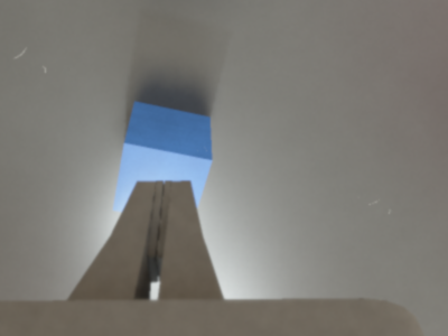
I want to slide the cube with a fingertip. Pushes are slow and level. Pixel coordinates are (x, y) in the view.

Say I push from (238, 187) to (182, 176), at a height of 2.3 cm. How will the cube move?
It slides, and turns clockwise by about 10° (seen from above).
